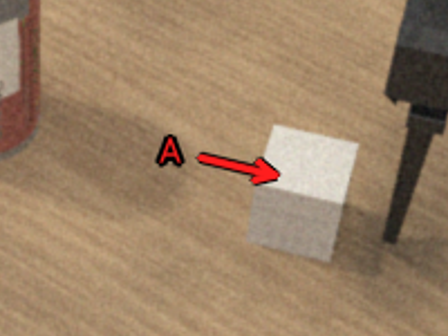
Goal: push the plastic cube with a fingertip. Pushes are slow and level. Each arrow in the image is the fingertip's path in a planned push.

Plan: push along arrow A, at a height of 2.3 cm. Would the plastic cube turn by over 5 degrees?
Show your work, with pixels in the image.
The push goes from [201, 157] to [274, 175].
In the image, it goes mostly right.
The center of mass is at [301, 193]. Projected to the push's height, it's at [303, 182].
The push's line passes through the center of mass.
Pushing right, through the center of mass, slides it with almost no turn.
Answer: No.
